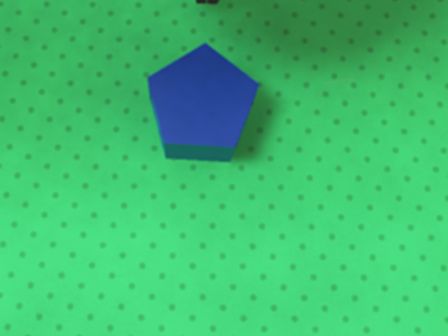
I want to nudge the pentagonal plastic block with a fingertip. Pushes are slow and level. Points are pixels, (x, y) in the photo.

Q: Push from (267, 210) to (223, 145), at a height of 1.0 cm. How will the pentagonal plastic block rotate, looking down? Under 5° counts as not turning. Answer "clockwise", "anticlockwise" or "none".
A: none
